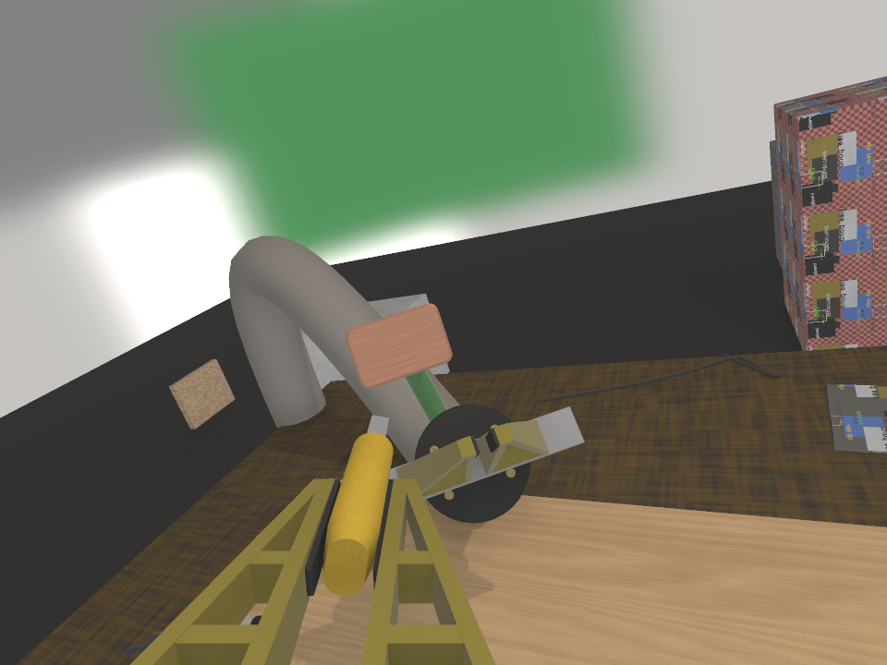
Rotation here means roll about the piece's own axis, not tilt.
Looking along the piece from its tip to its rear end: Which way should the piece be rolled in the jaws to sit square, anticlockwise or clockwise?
clockwise
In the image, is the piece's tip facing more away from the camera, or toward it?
away
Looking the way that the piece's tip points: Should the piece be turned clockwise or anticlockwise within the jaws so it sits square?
anticlockwise
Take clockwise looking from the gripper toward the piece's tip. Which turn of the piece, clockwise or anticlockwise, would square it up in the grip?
anticlockwise
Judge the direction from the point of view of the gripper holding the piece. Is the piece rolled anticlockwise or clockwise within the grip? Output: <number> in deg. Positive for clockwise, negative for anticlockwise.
+10.6
